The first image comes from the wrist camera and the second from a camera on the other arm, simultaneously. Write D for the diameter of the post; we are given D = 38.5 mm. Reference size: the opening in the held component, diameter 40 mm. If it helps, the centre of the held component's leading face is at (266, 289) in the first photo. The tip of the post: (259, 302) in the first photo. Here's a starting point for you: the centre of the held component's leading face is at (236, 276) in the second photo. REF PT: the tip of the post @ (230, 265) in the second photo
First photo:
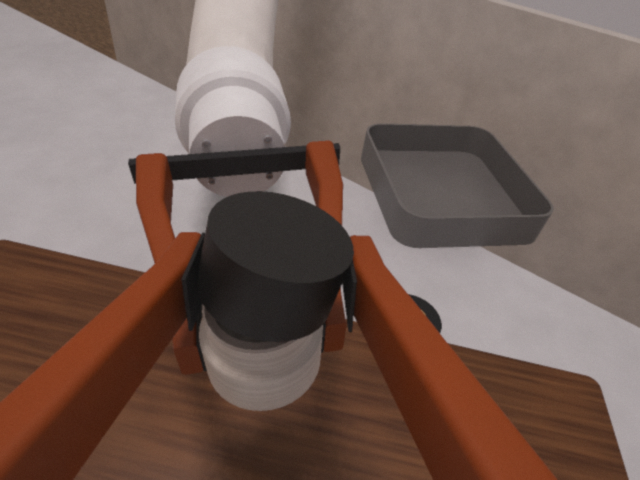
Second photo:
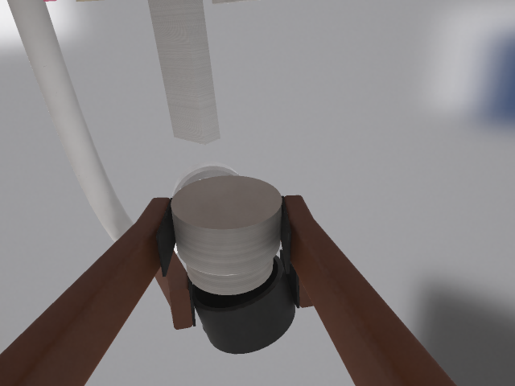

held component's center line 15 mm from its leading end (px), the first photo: (276, 254)
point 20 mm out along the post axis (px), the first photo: (256, 262)
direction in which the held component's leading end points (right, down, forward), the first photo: [-0.29, 0.78, 0.55]
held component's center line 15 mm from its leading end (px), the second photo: (245, 302)
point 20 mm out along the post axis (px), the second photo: (231, 298)
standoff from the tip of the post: 7.2 mm
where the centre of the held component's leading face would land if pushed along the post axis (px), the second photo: (235, 264)
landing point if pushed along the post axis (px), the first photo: (267, 302)
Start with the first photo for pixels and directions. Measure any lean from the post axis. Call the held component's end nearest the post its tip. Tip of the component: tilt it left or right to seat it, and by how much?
Right by 15°
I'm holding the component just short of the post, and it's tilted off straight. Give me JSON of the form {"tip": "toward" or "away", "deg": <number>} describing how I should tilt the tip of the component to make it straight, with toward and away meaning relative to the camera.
{"tip": "away", "deg": 7}
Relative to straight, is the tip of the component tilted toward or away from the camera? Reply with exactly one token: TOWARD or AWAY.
TOWARD
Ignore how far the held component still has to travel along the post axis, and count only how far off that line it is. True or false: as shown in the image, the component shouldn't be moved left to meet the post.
False
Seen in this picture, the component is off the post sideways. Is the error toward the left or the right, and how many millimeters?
Toward the right, 2.5 mm
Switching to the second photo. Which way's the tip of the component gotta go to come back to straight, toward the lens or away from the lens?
Toward
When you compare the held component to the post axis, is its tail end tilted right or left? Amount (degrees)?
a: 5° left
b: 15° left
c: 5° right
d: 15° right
d
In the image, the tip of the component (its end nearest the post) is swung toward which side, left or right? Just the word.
left
